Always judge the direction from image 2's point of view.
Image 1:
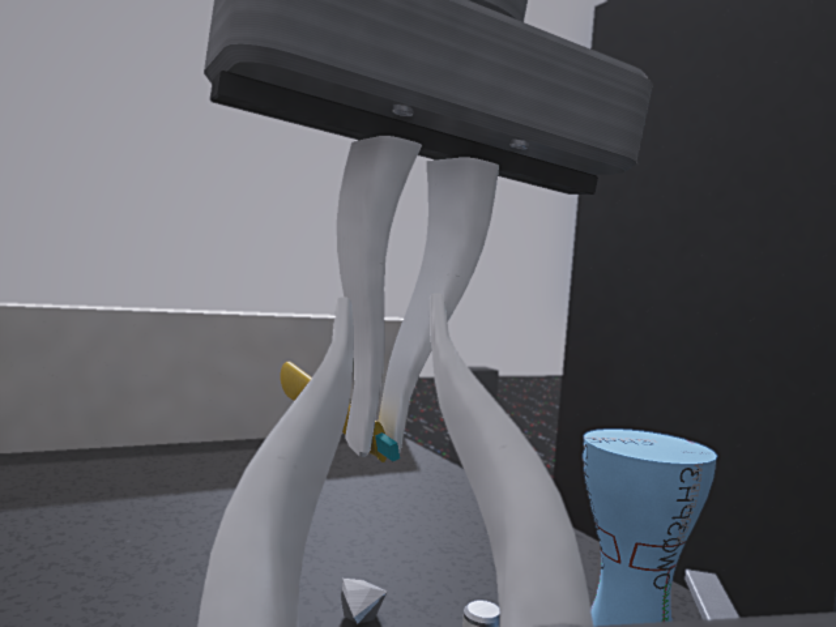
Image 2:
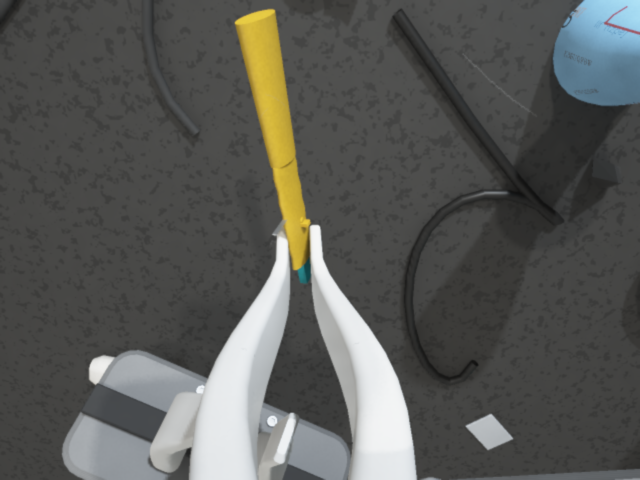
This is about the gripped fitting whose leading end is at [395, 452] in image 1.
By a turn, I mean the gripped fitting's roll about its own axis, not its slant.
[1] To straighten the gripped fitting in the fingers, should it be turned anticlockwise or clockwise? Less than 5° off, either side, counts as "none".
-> Anticlockwise
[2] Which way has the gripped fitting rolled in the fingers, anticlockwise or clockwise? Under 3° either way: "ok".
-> Clockwise
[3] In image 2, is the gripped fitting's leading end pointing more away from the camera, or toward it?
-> Away
